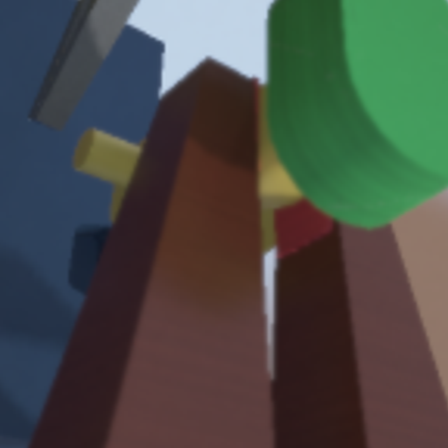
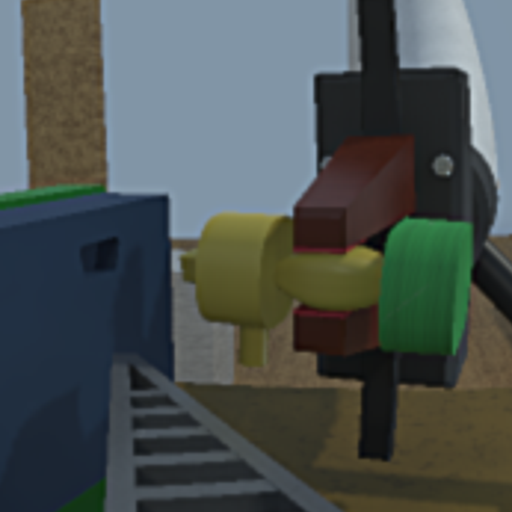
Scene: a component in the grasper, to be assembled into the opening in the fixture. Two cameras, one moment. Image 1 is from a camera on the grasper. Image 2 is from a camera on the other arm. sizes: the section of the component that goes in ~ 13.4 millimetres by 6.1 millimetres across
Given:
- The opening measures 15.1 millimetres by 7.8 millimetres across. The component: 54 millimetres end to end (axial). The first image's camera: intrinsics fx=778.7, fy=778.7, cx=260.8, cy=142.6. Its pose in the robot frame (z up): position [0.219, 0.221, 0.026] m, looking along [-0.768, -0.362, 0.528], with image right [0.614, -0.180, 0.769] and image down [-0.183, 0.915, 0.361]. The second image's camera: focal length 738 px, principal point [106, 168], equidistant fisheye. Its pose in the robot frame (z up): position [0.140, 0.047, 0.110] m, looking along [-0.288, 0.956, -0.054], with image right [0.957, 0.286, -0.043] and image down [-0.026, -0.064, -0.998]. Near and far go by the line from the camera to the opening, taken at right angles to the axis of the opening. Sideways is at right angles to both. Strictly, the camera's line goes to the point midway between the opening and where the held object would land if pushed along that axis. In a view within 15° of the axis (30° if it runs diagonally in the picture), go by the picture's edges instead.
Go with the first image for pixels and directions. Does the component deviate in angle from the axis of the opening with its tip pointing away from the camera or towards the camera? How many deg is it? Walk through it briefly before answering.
Tip at [155, 228]
50 mm back along its center line: [387, 65]
If it were straight, that would be at [397, 66]
The difference has a component of 7.1 px towards the camera
At about 4.21 px/mm, that's 7.1 / 4.21 = 1.7 mm
Its back end leans asin(1.7 / 50) = 2° that way, so its tip points away from the camera
=> 2° away
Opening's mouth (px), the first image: [91, 259]
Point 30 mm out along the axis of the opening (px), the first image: [192, 190]
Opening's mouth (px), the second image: [100, 258]
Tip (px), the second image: [193, 263]
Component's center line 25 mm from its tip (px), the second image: [312, 274]
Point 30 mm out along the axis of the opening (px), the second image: [229, 267]
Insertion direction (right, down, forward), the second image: [-0.83, 0.01, 0.55]
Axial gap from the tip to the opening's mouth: 20.8 mm
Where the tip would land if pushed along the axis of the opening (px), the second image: [107, 257]
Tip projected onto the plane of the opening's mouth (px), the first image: [88, 273]
